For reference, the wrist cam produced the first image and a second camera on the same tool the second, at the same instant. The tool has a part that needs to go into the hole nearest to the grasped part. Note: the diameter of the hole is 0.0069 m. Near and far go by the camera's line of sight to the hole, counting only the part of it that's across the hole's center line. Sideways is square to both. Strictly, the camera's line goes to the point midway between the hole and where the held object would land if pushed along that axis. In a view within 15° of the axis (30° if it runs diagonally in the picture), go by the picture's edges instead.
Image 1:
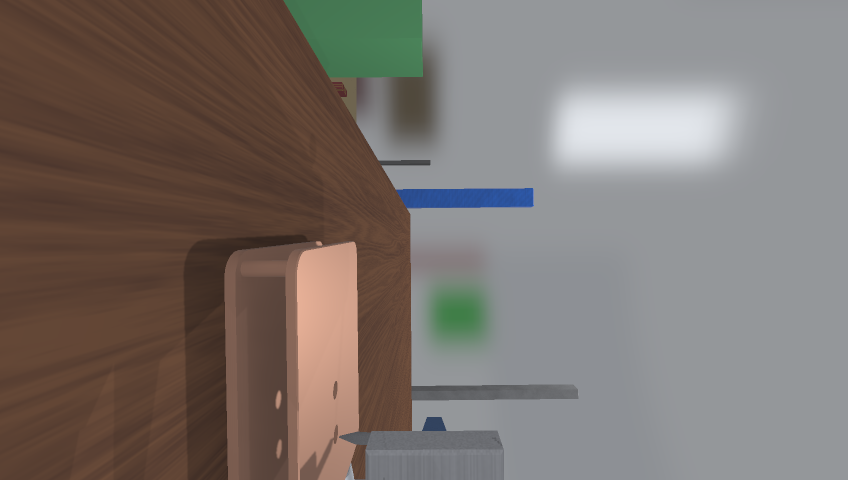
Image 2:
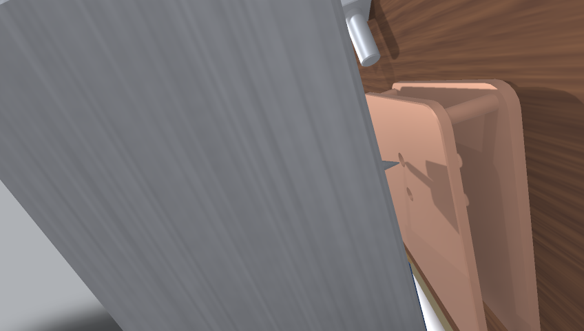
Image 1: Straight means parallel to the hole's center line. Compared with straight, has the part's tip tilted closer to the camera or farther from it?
Closer to the camera.
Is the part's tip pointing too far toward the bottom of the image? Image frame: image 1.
No
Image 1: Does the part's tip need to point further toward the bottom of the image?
Yes
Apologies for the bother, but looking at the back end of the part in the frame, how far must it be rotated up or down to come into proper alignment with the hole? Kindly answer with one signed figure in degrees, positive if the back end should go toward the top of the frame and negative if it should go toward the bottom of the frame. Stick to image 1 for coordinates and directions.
+4°
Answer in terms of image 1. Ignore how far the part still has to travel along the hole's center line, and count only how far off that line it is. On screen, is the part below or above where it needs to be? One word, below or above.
below
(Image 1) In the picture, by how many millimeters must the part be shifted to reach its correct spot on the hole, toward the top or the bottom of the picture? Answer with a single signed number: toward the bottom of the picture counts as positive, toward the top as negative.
-0.9 mm
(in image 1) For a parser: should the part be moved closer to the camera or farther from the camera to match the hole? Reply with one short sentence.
It should be moved farther from the camera.
